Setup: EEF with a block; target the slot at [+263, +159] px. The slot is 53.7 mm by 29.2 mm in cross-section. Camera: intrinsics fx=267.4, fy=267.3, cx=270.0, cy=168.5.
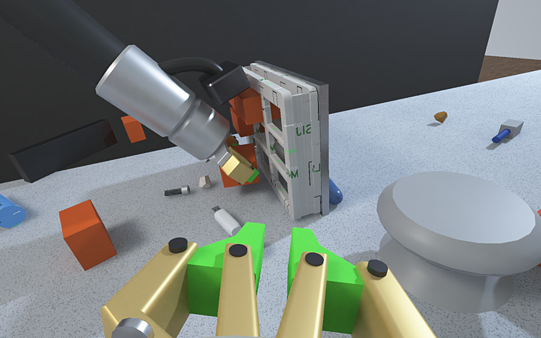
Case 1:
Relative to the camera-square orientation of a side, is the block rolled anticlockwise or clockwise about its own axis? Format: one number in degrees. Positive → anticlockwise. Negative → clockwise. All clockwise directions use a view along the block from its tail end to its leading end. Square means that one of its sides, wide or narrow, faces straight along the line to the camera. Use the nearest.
-27

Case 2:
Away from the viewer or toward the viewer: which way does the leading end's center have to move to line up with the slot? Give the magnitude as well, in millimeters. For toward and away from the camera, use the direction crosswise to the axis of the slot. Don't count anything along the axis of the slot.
Hard to tell from this view: somewhere between 3.0 mm toward and 24.0 mm away. I'd look again from closer, or from another side.

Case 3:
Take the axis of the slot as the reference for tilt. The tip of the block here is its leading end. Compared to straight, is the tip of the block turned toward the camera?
Yes

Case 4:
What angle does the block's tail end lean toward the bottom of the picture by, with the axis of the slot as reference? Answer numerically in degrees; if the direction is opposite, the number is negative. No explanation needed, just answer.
-5
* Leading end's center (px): [256, 161]
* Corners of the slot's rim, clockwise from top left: [256, 142], [268, 158], [270, 179], [259, 161]
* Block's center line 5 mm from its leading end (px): [252, 162]
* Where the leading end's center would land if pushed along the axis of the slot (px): [265, 159]
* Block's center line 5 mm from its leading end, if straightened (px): [252, 162]
